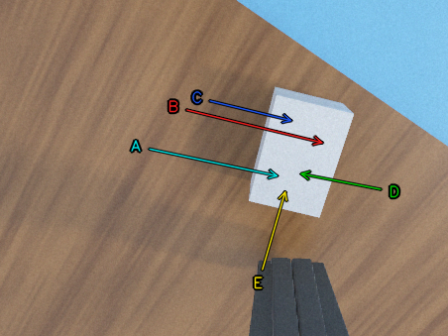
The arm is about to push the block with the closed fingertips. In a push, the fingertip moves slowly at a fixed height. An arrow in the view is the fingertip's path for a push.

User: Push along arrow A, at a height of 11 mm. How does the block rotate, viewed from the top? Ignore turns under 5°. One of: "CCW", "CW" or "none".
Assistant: CCW
